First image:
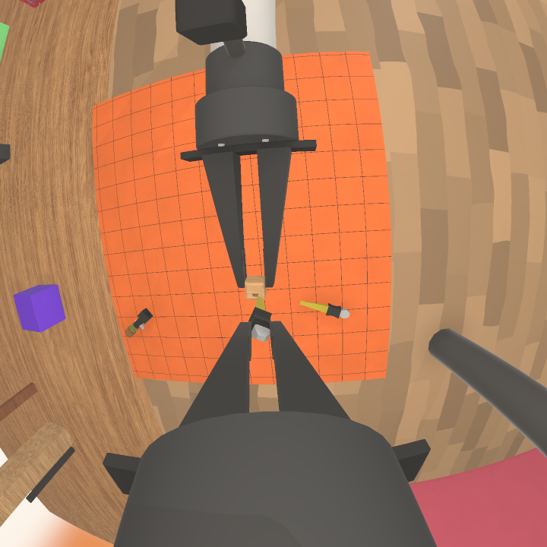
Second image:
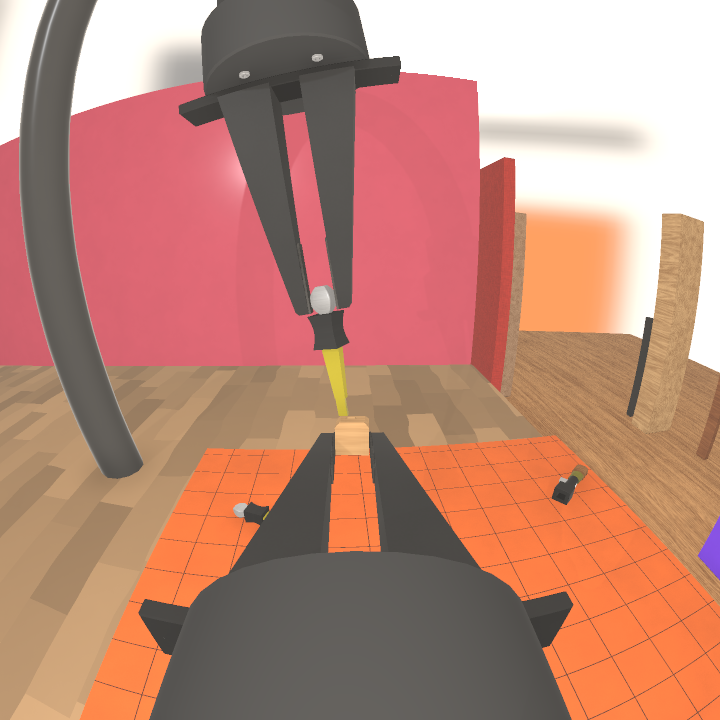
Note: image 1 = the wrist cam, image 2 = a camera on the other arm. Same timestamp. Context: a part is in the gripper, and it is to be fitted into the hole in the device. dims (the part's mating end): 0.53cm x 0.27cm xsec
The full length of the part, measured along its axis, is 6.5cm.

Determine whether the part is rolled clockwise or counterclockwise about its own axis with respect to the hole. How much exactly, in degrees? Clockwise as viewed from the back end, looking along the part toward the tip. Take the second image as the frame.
Hard to tell from this view: somewhere between 53 degrees clockwise and 11 degrees clockwise. I'd look again from closer, or from another side.

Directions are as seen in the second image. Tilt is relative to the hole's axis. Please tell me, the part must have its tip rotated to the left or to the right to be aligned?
To the left.

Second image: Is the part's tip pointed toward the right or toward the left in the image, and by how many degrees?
Toward the right, 9°

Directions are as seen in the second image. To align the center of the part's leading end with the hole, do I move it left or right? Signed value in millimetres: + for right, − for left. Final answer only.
3

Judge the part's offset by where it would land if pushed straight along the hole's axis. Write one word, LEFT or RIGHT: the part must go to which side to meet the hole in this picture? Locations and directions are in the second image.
RIGHT

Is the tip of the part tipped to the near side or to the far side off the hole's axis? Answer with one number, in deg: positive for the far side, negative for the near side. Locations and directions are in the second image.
5

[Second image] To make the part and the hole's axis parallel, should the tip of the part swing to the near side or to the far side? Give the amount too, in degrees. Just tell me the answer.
near side, 5 degrees

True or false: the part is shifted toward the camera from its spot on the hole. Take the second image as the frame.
False

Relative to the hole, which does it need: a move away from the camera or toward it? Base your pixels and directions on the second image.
toward
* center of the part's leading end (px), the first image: (259, 298)
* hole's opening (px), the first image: (255, 295)
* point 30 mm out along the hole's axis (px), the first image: (249, 313)
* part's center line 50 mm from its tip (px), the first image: (260, 326)
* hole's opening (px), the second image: (351, 417)
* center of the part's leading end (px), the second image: (344, 415)
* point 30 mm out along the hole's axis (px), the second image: (350, 358)
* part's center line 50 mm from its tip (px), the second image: (326, 317)
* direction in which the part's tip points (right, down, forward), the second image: [0.16, 0.96, 0.22]
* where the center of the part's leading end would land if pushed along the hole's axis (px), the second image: (344, 416)
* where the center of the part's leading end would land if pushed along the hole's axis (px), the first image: (259, 298)
